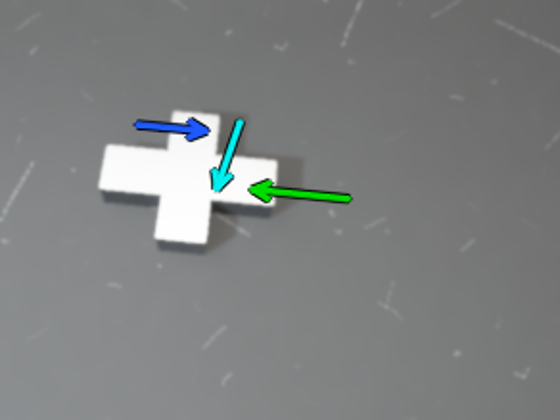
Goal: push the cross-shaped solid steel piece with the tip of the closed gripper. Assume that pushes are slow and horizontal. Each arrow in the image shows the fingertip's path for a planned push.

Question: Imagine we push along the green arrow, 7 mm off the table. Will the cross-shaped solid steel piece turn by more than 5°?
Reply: No
